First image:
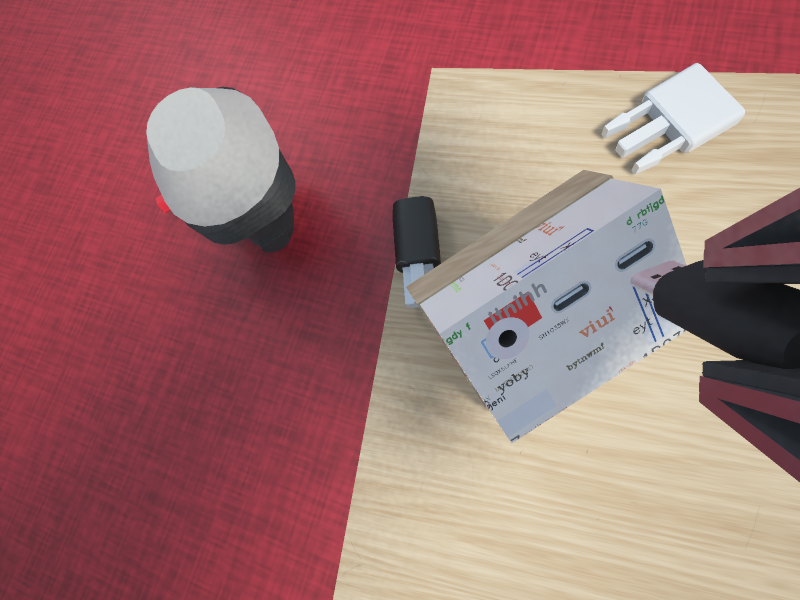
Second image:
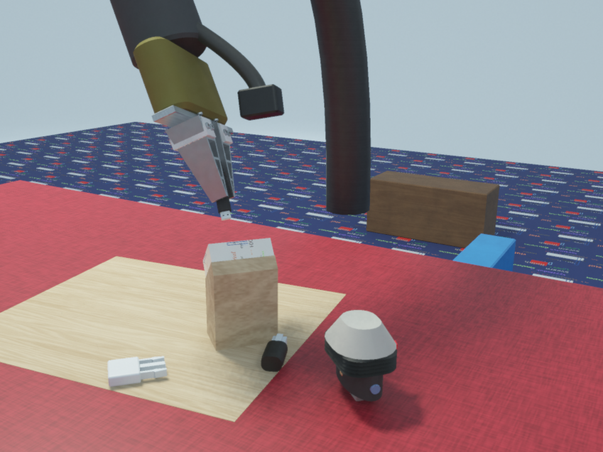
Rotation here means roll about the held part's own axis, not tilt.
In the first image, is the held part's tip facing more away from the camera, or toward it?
away
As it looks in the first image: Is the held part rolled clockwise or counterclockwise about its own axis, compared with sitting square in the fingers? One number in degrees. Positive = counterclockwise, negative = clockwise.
+22
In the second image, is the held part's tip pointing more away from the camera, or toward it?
toward
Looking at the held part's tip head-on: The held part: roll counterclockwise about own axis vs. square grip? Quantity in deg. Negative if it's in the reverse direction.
-22
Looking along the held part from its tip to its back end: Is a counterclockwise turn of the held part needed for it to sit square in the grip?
yes
